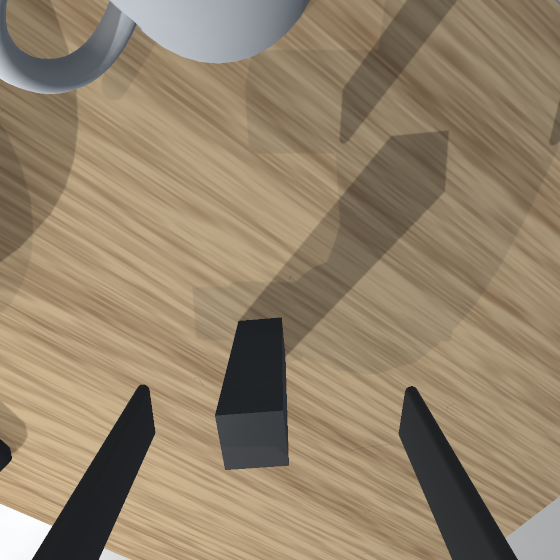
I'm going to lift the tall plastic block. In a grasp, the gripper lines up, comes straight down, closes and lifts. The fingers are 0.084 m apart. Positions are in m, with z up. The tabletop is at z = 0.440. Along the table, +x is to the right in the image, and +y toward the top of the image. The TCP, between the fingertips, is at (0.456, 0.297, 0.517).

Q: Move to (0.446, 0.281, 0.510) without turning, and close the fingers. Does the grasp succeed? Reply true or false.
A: true

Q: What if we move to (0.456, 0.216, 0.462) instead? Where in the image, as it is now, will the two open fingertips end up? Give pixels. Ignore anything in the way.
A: (203, 461) and (352, 462)

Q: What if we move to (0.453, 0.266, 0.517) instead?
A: (153, 480) and (381, 481)

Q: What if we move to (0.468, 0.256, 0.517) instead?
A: (197, 500) and (420, 501)

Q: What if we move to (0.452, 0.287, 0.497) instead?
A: (161, 396) and (371, 397)
